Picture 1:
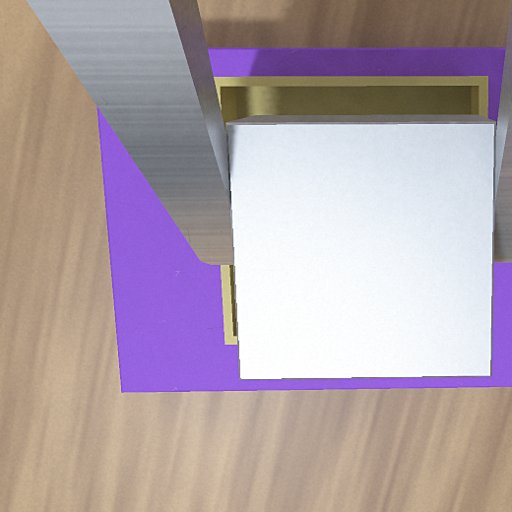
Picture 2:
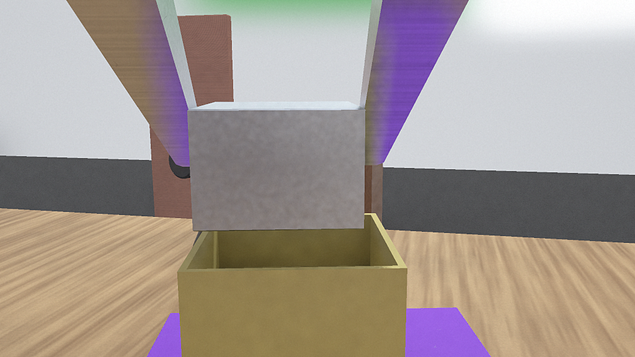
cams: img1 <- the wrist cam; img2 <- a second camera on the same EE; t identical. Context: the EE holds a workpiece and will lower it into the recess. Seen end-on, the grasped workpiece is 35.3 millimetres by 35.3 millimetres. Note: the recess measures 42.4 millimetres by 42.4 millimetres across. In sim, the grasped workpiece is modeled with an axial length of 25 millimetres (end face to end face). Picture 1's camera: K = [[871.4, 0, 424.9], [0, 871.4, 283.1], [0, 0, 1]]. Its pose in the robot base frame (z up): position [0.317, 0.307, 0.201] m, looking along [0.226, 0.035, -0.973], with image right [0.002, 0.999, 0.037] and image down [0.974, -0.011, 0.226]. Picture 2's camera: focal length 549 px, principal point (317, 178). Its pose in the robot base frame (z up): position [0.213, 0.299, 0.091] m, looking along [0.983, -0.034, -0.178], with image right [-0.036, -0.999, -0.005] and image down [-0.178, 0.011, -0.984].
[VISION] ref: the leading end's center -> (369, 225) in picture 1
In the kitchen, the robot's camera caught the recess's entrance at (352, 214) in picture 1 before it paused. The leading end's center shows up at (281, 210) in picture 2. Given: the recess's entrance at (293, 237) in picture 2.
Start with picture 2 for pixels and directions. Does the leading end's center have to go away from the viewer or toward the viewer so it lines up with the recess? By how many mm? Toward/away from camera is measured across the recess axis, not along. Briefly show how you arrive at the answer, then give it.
Leading end at (281, 210), recess at (293, 237)
Gap along the axis ≈ 6.4 mm
Pushed straight in, it lands at (281, 236)
Its miss has a component of 1.1 px away from the viewer
Scale that way ≈ 1.18 px/mm
Offset = 1.1 / 1.18 = 0.9 mm
=> 0.9 mm toward
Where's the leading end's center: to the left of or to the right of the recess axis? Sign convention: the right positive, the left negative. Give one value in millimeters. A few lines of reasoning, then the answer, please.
Leading end at (281, 210), recess at (293, 237)
Gap along the axis ≈ 6.4 mm
Pushed straight in, it lands at (281, 236)
Its miss has a component of 12.0 px to the left
Scale that way ≈ 4.19 px/mm
Offset = 12.0 / 4.19 = 2.9 mm
=> -2.9
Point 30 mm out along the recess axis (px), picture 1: (343, 247)
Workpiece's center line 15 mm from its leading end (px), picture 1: (366, 241)
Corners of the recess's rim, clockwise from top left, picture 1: (219, 86), (479, 85), (476, 332), (233, 336)
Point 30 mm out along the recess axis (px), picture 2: (292, 110)
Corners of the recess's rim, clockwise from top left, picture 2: (217, 216), (370, 214), (398, 265), (186, 269)
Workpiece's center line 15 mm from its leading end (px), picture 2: (280, 148)
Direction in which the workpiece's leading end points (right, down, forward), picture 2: [0.00, 0.98, 0.18]
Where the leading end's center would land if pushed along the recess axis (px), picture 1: (370, 219)
